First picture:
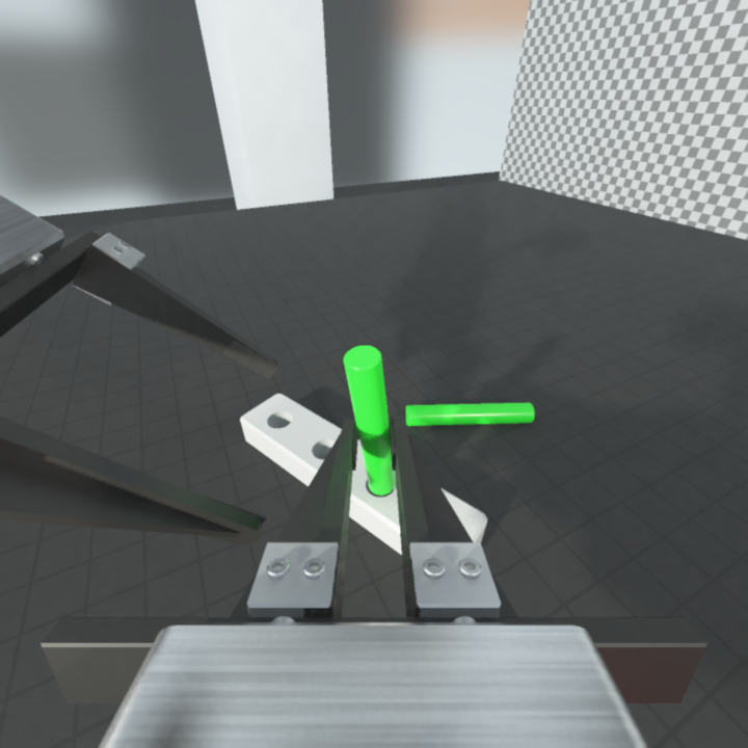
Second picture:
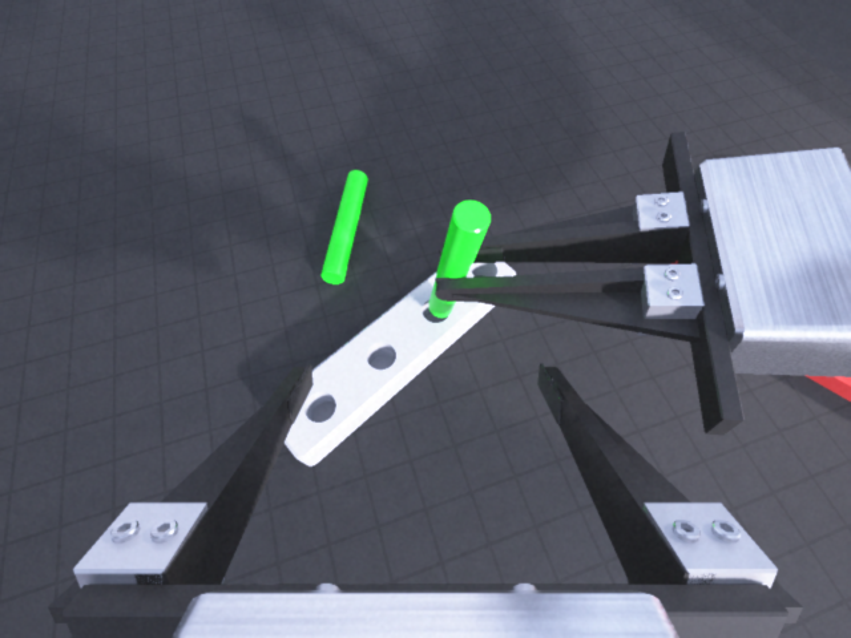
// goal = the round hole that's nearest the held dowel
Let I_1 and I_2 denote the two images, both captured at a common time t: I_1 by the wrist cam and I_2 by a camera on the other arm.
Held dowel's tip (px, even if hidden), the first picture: [382, 483]
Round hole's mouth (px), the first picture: [380, 484]
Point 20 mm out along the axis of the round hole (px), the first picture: [380, 458]
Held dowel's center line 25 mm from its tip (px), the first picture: [377, 454]
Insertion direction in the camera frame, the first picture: [0.00, 0.80, 0.59]
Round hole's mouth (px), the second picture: [435, 310]
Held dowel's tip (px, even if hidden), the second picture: [440, 306]
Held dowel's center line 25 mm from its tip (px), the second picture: [447, 286]
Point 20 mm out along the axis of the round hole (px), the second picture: [437, 291]
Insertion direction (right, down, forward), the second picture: [-0.01, 0.46, 0.89]
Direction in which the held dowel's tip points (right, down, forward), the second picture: [-0.10, 0.36, 0.93]
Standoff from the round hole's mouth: 4.2 mm
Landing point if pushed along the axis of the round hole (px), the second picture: [440, 309]
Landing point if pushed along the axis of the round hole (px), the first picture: [381, 488]
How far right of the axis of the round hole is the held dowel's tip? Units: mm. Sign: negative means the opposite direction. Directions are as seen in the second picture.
2.5
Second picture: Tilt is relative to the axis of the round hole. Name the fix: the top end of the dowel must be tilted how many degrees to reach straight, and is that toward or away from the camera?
6 degrees away from the camera
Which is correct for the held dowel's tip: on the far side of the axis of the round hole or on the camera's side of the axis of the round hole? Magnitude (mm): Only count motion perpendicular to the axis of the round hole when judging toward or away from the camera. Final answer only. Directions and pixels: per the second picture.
0.6 mm to the far side
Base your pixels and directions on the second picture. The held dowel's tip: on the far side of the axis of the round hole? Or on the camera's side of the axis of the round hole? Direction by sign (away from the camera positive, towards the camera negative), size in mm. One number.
0.6
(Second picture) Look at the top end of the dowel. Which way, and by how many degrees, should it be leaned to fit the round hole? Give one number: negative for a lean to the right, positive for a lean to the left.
+6°
